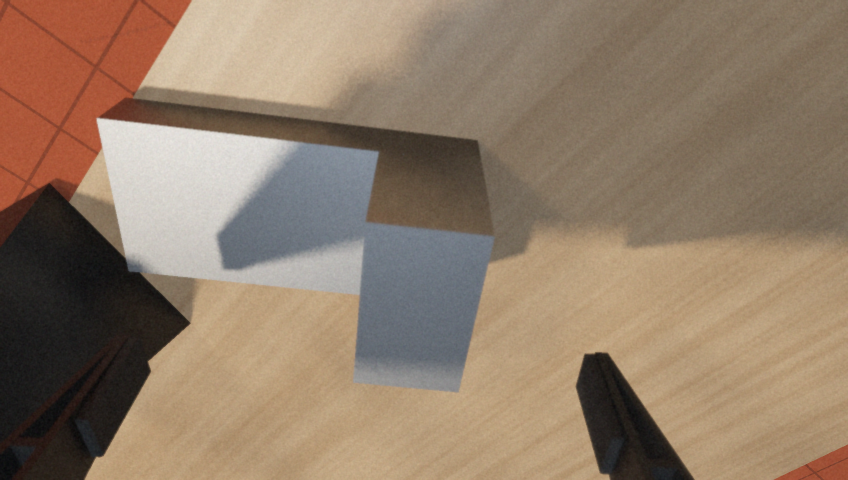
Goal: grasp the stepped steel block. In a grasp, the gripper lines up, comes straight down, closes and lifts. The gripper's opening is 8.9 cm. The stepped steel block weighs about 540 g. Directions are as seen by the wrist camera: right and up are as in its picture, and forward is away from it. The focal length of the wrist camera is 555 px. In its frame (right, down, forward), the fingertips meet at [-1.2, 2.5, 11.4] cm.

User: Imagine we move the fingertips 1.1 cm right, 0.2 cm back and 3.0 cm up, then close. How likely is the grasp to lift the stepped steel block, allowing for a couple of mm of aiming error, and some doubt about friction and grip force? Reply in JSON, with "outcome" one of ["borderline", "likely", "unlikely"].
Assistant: {"outcome": "likely"}

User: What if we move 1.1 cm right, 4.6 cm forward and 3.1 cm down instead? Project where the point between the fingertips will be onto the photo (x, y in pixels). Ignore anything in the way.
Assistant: [419, 434]

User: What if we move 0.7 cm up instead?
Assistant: [364, 327]

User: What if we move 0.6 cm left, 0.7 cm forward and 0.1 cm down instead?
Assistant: [339, 357]

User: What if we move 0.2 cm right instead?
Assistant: [374, 361]
